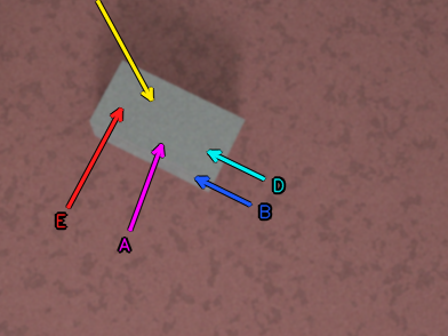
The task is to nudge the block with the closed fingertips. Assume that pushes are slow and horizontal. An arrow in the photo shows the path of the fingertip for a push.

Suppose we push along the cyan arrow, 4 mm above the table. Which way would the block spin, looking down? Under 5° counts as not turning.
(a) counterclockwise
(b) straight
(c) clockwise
b
